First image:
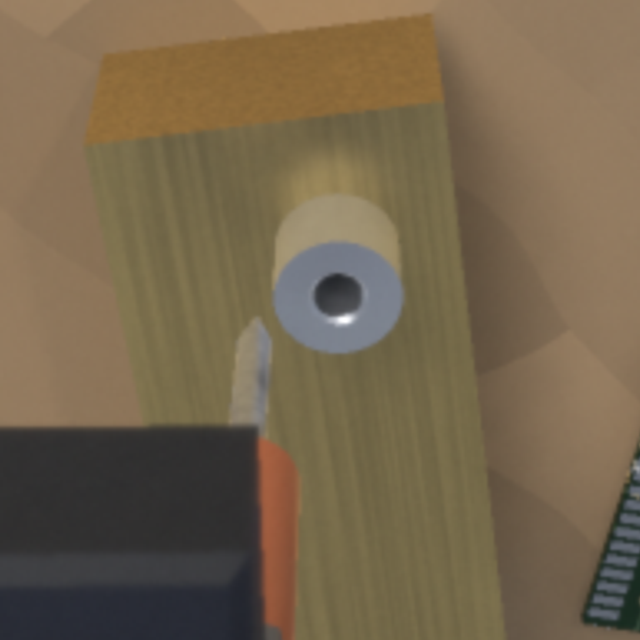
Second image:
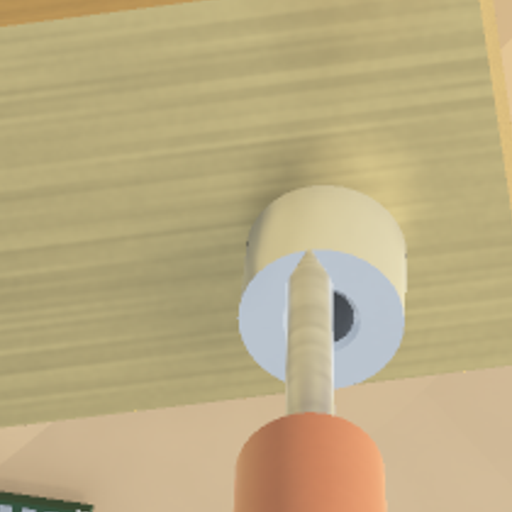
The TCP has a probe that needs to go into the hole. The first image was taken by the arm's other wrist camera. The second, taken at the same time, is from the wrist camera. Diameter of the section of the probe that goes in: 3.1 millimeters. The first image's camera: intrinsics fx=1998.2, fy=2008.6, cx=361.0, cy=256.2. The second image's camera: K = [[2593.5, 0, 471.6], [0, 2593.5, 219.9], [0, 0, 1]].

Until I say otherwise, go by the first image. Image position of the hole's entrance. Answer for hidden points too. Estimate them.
(338, 298)
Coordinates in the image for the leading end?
(256, 319)
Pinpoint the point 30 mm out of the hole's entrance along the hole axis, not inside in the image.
(342, 494)
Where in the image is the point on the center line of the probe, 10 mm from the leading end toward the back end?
(252, 375)
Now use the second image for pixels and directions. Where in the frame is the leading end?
(309, 252)
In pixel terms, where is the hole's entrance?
(321, 320)
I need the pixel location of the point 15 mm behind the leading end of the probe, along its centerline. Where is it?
(309, 369)
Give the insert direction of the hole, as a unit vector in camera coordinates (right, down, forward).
[-0.01, -0.51, 0.86]
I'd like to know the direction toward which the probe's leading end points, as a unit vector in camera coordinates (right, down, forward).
[-0.06, -0.49, 0.87]
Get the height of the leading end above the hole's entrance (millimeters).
3
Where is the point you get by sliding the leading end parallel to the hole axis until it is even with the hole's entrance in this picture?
(311, 231)
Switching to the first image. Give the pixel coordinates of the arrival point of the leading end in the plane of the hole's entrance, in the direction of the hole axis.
(257, 302)
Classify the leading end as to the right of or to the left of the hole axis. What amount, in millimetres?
7 mm left
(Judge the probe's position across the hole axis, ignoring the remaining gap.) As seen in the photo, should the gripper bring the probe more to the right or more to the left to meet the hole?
It should bring it more to the right.
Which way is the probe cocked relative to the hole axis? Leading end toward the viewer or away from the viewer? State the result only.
Away
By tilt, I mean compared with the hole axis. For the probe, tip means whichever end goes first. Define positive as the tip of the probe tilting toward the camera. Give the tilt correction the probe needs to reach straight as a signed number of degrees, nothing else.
3
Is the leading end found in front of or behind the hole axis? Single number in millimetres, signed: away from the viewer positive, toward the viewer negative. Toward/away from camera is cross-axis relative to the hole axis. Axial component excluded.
1
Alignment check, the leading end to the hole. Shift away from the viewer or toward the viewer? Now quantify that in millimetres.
1 mm toward
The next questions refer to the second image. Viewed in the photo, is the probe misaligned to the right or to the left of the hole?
Left
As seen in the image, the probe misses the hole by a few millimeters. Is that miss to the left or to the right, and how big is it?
To the left, 1 mm
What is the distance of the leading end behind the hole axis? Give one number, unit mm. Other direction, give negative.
-7
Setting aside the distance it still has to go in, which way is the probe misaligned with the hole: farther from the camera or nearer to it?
Nearer
